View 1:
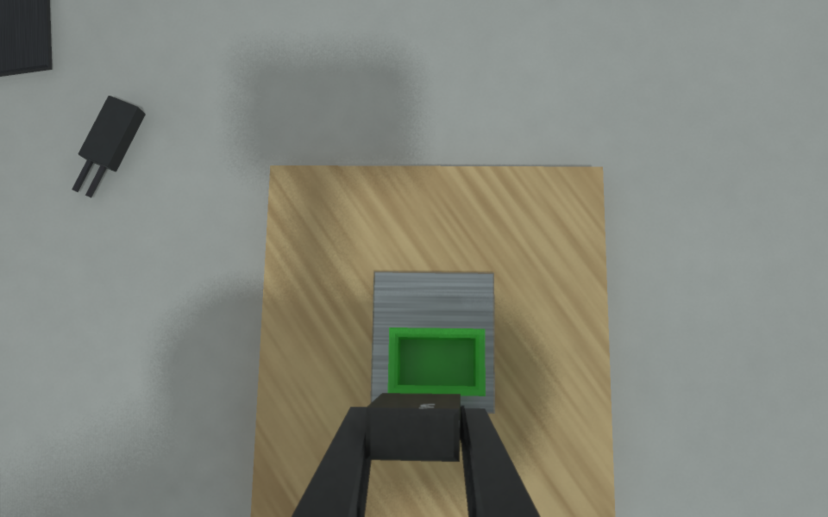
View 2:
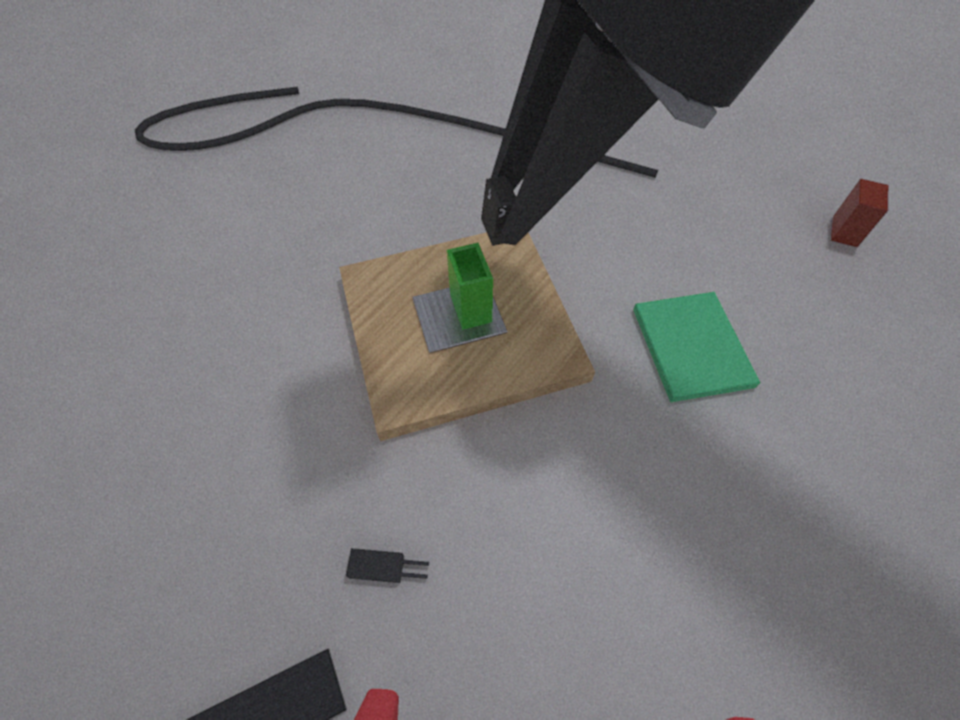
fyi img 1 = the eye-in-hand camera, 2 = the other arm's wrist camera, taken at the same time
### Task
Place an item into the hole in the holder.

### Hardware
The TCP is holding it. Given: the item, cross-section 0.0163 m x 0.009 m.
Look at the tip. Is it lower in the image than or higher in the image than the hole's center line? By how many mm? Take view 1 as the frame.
Lower, 11.5 mm

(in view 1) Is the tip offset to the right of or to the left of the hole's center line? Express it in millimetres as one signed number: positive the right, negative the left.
-3.2

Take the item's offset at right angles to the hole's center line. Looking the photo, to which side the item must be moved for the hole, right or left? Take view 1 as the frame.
Right

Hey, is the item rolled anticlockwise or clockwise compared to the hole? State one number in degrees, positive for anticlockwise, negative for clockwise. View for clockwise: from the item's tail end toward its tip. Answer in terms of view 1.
0

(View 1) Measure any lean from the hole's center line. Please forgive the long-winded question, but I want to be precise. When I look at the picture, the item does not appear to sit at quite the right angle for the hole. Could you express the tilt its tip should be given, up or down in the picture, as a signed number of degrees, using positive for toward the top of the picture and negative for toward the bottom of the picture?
-5°

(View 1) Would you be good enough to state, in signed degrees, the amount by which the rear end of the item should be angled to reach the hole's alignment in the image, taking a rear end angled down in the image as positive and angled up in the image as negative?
-5°

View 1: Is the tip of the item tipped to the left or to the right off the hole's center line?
Right

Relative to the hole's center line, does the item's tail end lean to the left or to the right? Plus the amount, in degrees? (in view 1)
Left, 2°

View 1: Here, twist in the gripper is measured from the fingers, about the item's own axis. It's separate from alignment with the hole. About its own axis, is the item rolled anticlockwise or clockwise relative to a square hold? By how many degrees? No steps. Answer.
0°
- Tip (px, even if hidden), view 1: (421, 414)
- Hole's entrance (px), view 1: (436, 361)
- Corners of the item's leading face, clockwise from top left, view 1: (387, 397), (455, 398), (455, 432), (387, 431)
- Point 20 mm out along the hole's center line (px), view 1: (436, 358)
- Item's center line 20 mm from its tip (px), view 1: (414, 430)
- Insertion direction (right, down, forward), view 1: [0.03, 0.18, 0.98]
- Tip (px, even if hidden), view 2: (495, 232)
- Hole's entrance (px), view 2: (469, 263)
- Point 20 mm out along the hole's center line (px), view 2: (468, 233)
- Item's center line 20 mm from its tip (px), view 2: (501, 198)
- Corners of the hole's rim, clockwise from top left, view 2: (452, 251), (475, 245), (487, 275), (463, 281)
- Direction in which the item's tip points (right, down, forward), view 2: [-0.09, 0.52, 0.85]
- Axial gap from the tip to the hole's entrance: 20.0 mm
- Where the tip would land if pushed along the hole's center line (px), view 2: (494, 262)
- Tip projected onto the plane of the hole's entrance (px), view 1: (423, 410)

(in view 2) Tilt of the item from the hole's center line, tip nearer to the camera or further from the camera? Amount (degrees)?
Further, 1°
